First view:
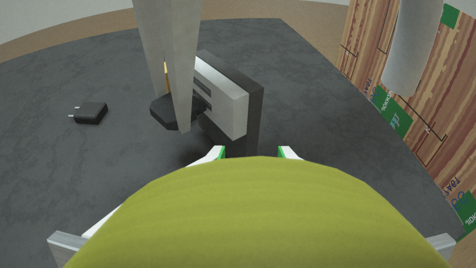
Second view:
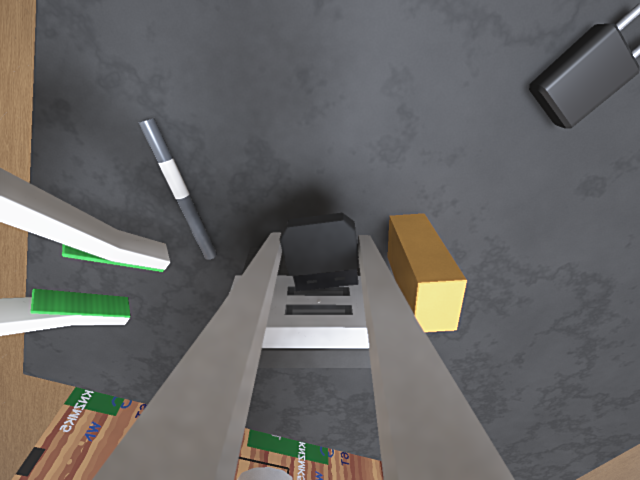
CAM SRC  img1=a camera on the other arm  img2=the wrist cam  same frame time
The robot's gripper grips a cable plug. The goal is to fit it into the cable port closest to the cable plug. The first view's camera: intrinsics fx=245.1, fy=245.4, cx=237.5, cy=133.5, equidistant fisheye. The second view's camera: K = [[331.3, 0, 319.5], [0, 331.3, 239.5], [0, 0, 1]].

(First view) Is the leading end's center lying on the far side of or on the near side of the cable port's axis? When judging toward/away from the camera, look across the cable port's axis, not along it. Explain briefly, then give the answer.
The first view: leading end at [194, 98], cable port at [201, 99]
The second view: leading end at [327, 284], cable port at [318, 291]
Let g be the gap along the axis, d the offset away from the first view's camera, and s the offset downward in the first view
s ≈ -2.8 mm
In the first view it looks 6.0 mm out along the axis: 0.92 g + 0.38 d = 6.0
In the second view it looks 4.8 mm across the axis (right is positive): 0.78 d - 0.63 s = 4.8
Solving: g = 4.9 mm, d = 3.9 mm
Answer: far side
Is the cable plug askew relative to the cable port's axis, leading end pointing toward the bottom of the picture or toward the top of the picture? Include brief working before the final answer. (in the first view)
Leading end at [194, 98]
30 mm back along its center line: [167, 113]
If it were straight, that would be at [165, 110]
The difference has a component of 3.5 px toward the bottom of the picture
At about 1.14 px/mm, that's 3.5 / 1.14 = 3.1 mm
Its back end leans asin(3.1 / 30) = 6° that way, so its leading end points toward the top of the picture
Answer: up
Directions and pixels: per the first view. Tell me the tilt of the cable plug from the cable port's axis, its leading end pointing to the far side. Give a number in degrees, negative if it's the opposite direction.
8
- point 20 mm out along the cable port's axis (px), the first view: [182, 106]
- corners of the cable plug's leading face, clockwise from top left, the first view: [183, 88], [206, 104], [206, 110], [183, 94]
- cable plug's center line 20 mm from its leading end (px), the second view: [321, 254]
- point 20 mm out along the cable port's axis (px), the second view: [319, 261]
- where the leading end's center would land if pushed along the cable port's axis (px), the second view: [327, 291]
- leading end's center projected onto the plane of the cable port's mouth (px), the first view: [199, 97]
